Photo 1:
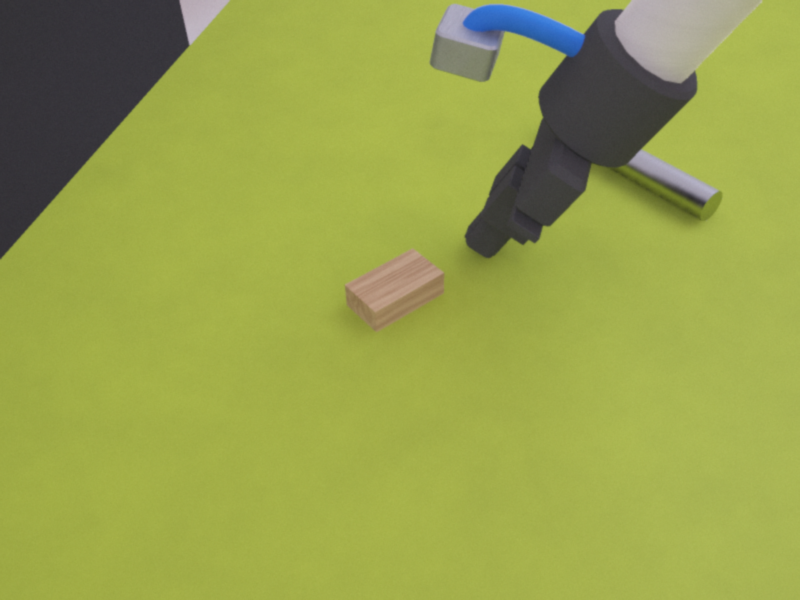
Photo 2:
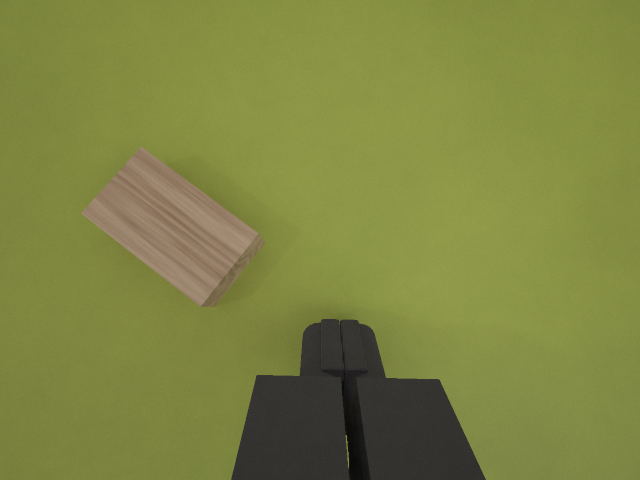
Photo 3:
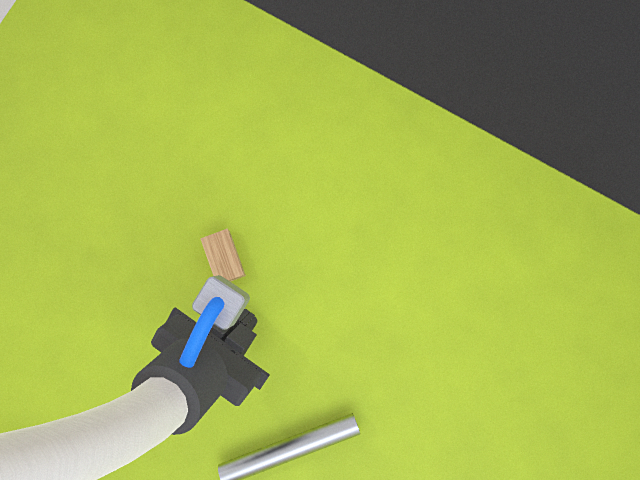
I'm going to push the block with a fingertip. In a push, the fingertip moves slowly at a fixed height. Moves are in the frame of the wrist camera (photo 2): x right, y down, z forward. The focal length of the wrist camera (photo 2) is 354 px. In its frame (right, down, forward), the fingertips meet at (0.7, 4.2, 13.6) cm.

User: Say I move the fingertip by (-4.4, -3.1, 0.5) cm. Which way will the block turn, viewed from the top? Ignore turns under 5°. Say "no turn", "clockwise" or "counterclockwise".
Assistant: no turn

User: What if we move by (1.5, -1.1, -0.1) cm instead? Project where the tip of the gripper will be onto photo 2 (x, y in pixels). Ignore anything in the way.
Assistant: (376, 321)

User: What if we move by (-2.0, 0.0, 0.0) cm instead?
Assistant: (287, 348)
